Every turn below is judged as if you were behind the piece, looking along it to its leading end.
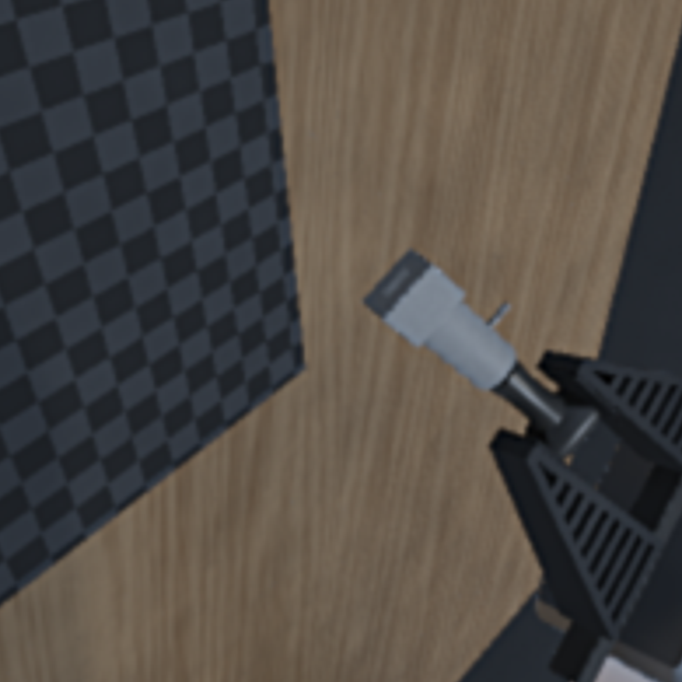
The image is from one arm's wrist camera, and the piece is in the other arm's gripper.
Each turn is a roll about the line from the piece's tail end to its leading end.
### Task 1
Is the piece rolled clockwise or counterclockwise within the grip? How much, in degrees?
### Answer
Counterclockwise, 14°
